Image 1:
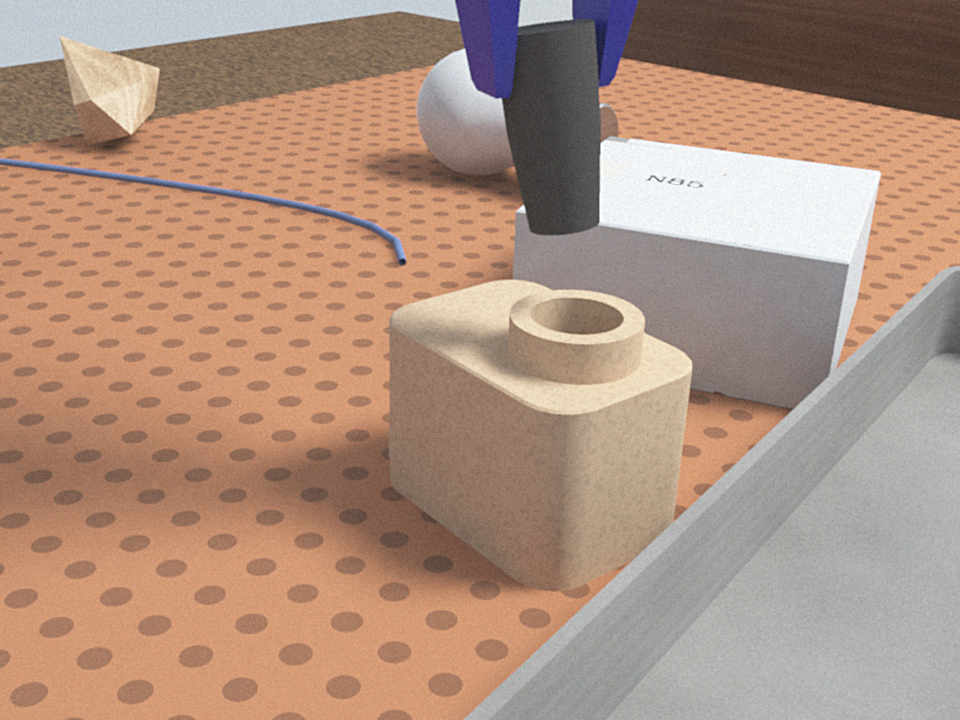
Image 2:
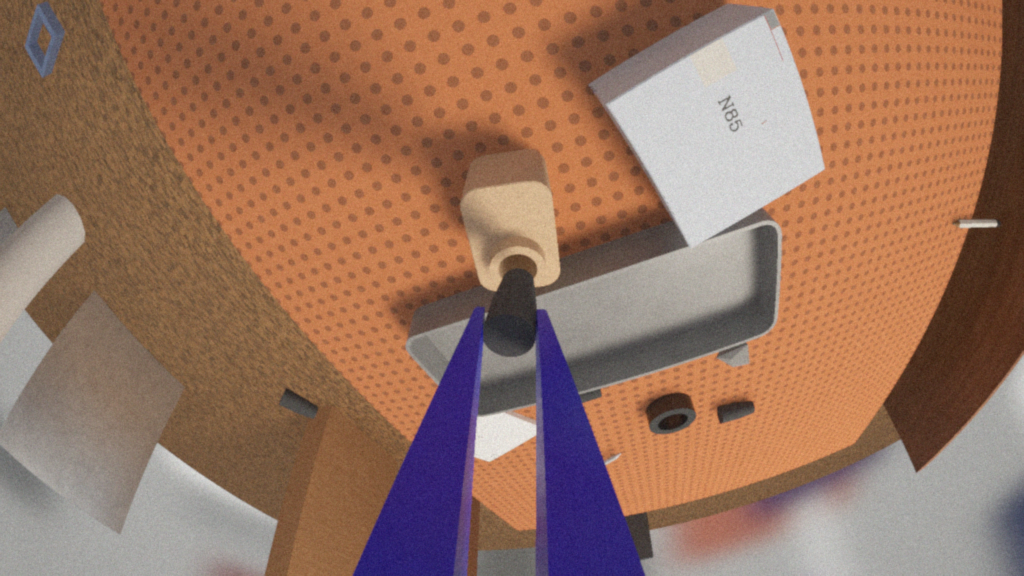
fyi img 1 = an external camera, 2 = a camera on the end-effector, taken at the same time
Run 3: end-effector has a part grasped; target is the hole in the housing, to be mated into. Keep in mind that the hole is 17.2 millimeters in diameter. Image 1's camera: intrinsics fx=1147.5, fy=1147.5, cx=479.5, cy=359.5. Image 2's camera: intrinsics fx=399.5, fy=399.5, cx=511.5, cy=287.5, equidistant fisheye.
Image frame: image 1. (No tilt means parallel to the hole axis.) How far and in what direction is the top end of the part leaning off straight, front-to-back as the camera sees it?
4° away from the camera
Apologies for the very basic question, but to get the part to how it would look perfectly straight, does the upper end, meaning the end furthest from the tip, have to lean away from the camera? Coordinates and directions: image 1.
No
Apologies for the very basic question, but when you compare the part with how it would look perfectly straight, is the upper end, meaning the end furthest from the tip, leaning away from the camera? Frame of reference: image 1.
Yes
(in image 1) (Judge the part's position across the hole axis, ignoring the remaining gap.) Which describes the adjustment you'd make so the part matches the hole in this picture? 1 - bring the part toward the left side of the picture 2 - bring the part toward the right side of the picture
2
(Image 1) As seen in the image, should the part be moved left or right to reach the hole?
Right
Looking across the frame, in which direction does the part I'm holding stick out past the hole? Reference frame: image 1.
To the left.
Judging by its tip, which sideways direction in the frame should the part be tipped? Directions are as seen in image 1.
Left
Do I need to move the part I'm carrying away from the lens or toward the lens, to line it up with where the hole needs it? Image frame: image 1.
I need to move it toward the lens.
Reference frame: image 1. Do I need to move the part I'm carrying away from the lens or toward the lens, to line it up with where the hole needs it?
I need to move it toward the lens.
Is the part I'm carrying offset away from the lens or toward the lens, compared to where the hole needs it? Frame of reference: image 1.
It's offset away from the lens.
